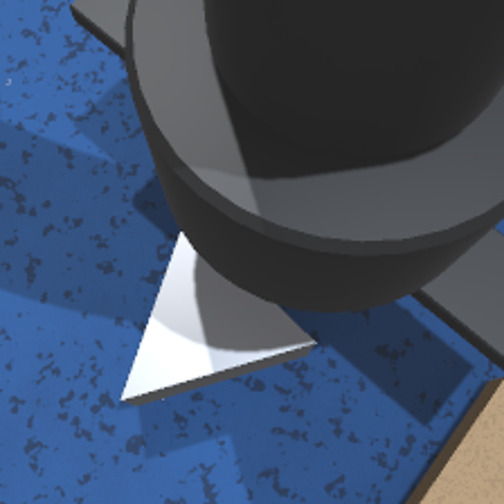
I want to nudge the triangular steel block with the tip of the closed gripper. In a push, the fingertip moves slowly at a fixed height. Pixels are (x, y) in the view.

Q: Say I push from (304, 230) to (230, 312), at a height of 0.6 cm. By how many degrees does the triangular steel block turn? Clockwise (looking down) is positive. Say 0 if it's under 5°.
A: 0
